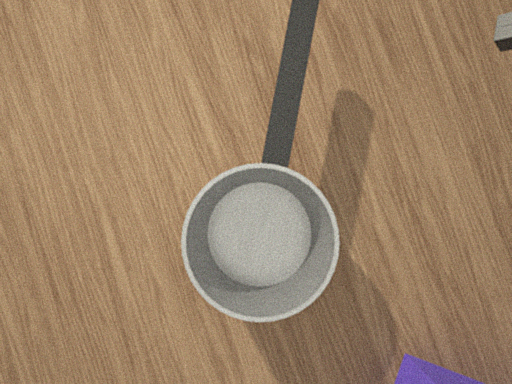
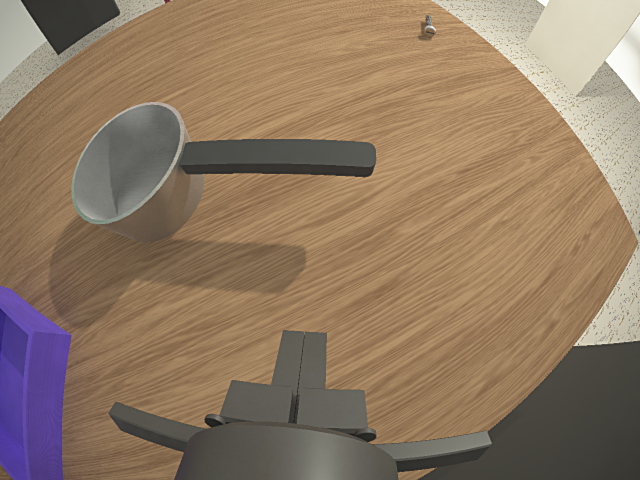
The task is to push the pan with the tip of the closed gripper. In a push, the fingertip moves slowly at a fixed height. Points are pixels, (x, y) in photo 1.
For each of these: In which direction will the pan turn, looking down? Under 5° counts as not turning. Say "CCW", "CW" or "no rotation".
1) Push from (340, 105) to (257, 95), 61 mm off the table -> CCW
